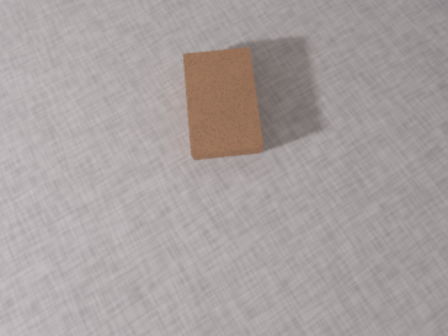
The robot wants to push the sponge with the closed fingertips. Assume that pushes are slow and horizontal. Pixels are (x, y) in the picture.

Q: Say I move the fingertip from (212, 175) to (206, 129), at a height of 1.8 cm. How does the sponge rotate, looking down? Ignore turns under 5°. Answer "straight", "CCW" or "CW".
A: CW
